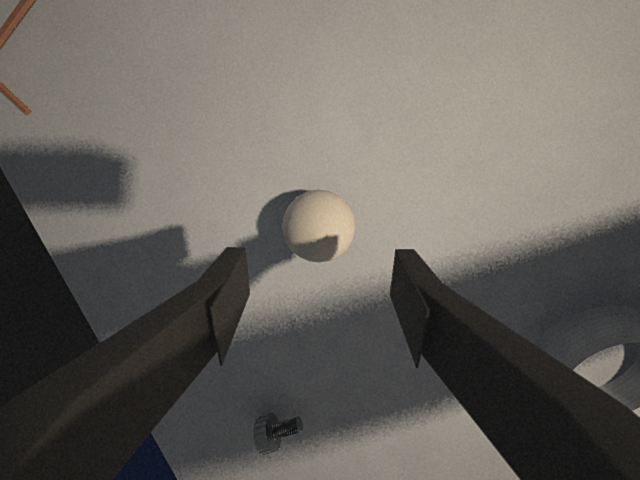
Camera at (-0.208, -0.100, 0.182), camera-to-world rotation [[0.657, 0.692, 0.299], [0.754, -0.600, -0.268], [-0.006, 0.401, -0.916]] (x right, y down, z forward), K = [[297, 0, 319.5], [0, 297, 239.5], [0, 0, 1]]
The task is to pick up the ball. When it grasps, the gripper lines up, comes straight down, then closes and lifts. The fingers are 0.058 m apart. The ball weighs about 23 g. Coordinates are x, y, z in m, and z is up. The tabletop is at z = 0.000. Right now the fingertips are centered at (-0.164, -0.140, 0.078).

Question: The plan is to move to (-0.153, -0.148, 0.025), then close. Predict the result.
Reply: It's held firmly, and lifts cleanly.

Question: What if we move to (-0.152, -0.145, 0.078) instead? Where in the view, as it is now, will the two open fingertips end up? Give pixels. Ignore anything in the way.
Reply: (259, 297) and (397, 299)

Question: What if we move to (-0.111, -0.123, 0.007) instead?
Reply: (349, 257) and (437, 258)
